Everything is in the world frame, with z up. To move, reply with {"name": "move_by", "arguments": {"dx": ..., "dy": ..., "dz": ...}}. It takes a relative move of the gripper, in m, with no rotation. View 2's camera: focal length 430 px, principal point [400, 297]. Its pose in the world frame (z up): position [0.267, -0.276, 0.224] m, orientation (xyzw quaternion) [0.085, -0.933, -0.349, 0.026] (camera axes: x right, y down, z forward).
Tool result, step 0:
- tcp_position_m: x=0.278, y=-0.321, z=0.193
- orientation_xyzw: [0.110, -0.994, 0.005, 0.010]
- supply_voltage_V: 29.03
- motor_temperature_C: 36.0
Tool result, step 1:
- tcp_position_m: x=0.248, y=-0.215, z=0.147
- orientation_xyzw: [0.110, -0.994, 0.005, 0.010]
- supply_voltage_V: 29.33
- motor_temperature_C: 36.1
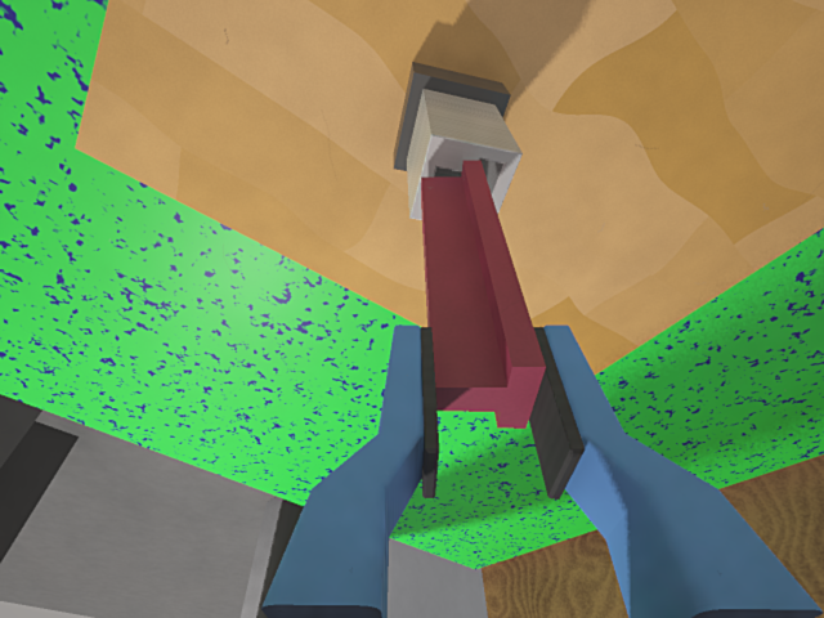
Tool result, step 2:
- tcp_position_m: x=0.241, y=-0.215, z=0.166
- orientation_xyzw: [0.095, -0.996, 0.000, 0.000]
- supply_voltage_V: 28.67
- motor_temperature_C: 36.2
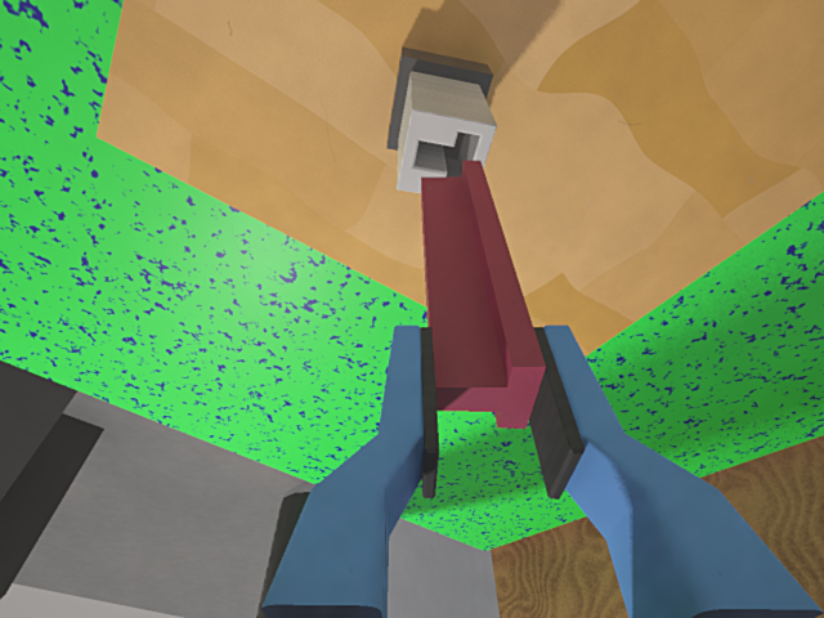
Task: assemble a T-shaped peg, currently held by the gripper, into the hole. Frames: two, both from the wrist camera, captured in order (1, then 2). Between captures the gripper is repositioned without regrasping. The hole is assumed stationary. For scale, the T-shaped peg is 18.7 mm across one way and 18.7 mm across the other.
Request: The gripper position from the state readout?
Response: x=0.241, y=-0.215, z=0.166
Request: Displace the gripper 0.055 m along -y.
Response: {"name": "move_by", "arguments": {"dx": 0.000, "dy": -0.055, "dz": 0.000}}
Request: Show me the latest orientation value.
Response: [0.095, -0.996, 0.000, 0.000]
